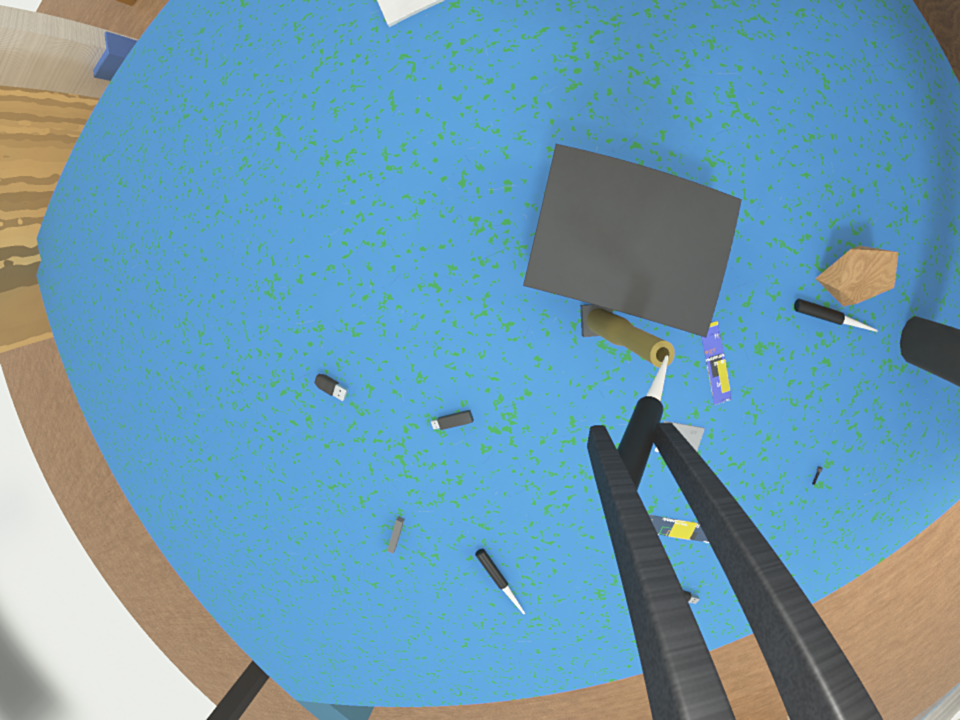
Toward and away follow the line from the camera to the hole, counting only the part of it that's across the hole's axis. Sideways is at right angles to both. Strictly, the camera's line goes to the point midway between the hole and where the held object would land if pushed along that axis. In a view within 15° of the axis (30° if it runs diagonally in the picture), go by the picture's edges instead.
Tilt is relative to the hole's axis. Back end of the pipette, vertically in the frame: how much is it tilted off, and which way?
25.1°, down
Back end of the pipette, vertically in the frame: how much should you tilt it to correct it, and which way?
25.1°, up
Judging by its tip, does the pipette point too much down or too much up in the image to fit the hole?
up
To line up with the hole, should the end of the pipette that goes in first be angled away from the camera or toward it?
toward
